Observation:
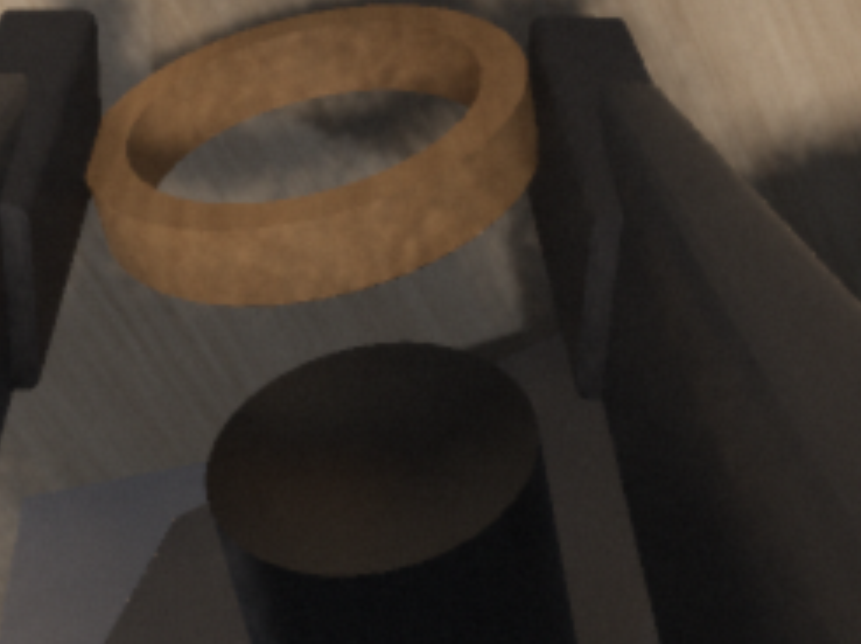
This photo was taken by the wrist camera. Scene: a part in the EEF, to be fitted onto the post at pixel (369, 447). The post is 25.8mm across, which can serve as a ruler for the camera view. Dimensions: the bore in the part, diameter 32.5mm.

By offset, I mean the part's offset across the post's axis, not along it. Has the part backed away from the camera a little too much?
Yes

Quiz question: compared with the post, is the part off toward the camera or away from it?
Away from it
